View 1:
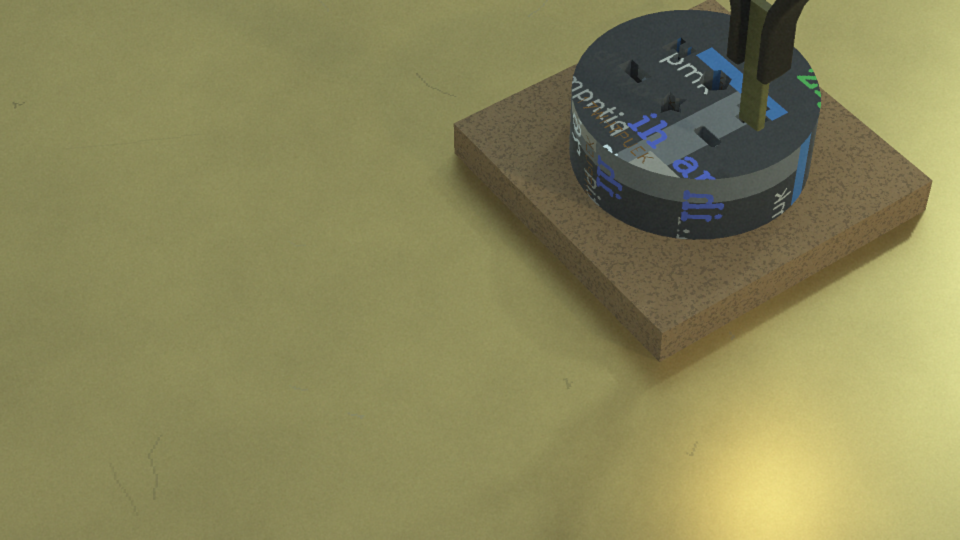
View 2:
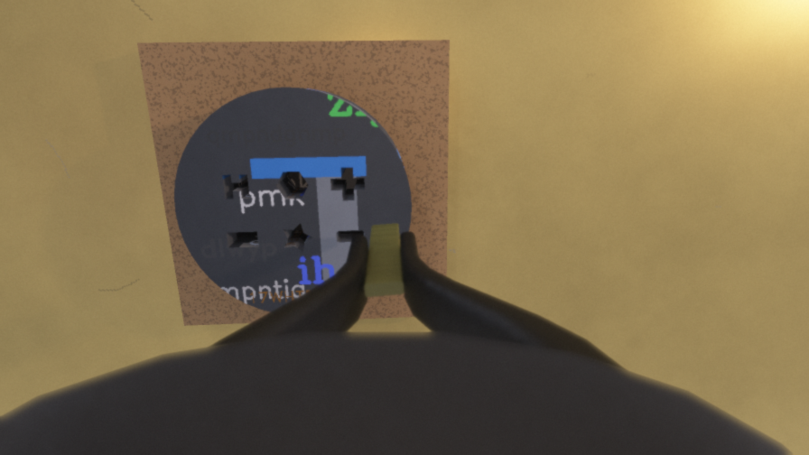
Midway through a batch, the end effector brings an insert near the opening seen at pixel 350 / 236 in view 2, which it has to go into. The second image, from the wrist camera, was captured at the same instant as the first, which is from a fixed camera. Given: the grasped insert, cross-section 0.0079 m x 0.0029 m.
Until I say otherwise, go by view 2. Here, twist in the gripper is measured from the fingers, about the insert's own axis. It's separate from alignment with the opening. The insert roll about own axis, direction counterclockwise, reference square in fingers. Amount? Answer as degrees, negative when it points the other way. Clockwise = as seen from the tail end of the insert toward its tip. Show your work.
Across its tip, its midline runs from [371, 229] to [398, 227]
Square in the fingers, that would run from [371, 229] to [398, 227]
So it's rolled about 0°
Answer: 0

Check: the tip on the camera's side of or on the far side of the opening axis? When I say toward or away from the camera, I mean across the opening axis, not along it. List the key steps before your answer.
View 2: tip at [385, 228], opening at [350, 236]
View 1: tip at [751, 122], opening at [707, 136]
Let g be the gap along the axis, d the offset away from view 2's camera, and s the offset to the right in view 2
s ≈ 10.4 mm
In view 2 it looks -4.2 mm out along the axis: 0.3 g + 0.95 d - 0.11 s = -4.2
In view 1 it looks 5.2 mm out along the axis: 0.72 g - 0.42 d - 0.55 s = 5.2
Solving: g = 11.2 mm, d = -6.8 mm
Answer: Camera's side

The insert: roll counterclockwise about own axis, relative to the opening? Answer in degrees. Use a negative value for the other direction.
+3

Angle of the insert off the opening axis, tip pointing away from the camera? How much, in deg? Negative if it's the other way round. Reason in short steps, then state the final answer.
If it were straight, the insert would be seen about 16° from end-on
It's seen about 17° from end-on
Its tail end leans 17 - 16 = 1° away from the camera, so its tip points towards the camera
Answer: -1

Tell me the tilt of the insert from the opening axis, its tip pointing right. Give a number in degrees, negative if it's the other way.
+1
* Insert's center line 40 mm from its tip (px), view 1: [763, 11]
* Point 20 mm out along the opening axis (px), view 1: [713, 84]
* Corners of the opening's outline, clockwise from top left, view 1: [692, 130], [702, 124], [722, 142], [712, 147]
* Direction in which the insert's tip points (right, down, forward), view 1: [0.03, 0.67, 0.74]
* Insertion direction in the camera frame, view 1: [0.01, 0.67, 0.74]
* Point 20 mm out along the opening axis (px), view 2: [345, 258]
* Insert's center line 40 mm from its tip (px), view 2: [384, 284]
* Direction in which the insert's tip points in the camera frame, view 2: [-0.03, -0.29, 0.96]
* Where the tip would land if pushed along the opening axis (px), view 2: [384, 218]
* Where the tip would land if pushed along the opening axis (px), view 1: [747, 150]
